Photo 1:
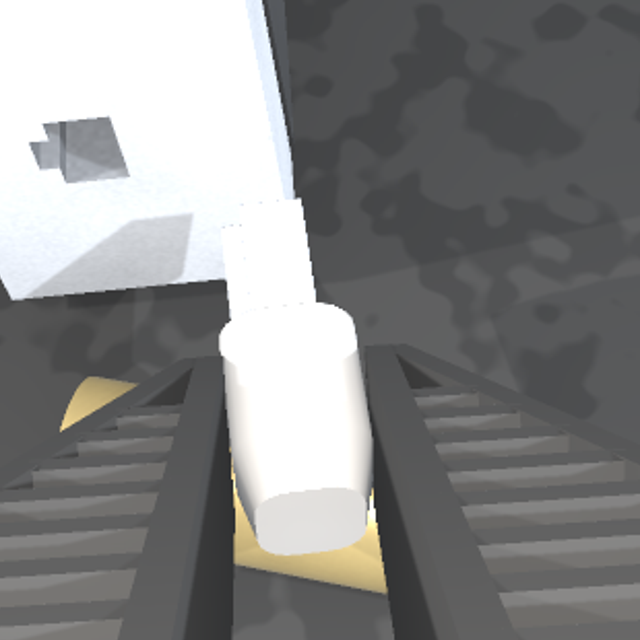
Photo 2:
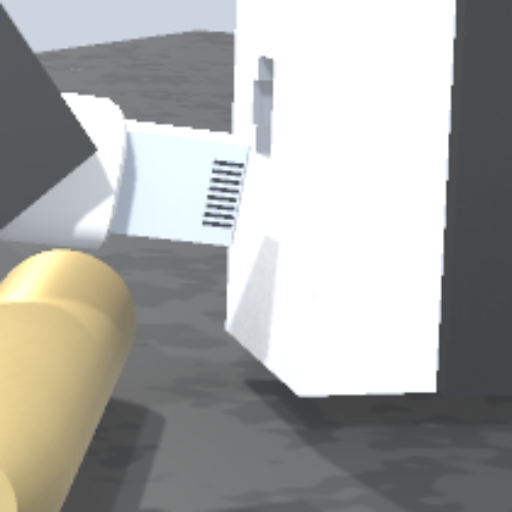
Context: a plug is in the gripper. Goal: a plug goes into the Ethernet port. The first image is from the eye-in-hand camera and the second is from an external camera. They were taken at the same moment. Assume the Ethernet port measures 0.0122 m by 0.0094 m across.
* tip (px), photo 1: x=272, y=233
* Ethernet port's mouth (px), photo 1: x=87, y=151
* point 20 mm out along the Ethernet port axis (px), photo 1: x=87, y=314
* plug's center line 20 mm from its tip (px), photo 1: x=293, y=387
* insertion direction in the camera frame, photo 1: [-0.06, -0.86, 0.50]
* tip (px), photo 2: x=233, y=189
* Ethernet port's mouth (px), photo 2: x=264, y=106
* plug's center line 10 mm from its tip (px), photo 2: x=148, y=179
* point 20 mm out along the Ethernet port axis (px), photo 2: x=102, y=105
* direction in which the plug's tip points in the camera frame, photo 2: [0.92, 0.11, 0.37]
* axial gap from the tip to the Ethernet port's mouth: 8.4 mm
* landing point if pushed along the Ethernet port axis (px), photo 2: x=304, y=189
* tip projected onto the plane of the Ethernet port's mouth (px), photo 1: x=268, y=168
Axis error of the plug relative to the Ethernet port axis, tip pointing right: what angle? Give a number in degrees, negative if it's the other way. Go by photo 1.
-3
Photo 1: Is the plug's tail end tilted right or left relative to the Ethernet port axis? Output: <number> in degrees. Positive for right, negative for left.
+3
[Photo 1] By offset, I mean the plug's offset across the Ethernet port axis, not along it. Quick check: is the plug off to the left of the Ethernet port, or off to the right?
It's off to the right.
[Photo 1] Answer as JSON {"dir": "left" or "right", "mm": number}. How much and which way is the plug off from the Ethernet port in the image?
{"dir": "right", "mm": 19.7}
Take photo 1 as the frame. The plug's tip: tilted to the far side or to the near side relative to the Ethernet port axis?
far side
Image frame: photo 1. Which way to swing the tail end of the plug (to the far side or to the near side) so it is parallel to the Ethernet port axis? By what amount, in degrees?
8° to the far side
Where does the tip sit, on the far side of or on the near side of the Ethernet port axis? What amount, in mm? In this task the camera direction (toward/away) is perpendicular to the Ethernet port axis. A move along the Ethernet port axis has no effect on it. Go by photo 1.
4.7 mm to the far side
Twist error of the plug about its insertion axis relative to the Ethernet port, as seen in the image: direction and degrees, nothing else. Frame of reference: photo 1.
clockwise 4°
